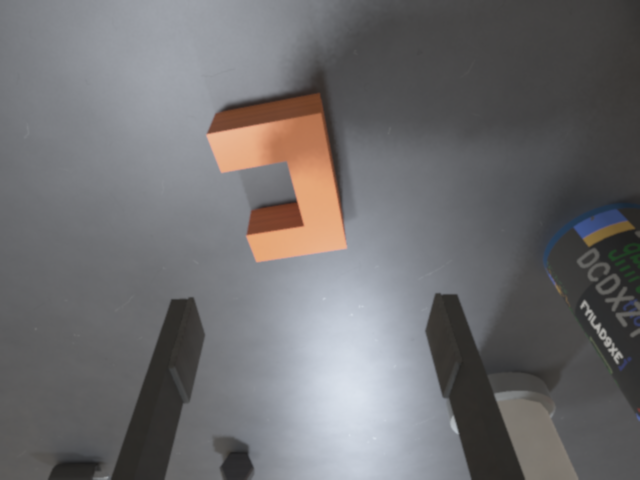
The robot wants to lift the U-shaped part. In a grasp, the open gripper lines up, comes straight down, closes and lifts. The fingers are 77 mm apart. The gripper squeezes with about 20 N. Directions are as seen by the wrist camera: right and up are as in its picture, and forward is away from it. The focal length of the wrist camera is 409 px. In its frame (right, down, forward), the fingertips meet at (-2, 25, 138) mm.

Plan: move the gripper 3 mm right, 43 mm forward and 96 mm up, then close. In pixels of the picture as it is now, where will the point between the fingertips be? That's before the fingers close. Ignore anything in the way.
(323, 78)

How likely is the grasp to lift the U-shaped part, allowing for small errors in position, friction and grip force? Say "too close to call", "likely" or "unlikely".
unlikely
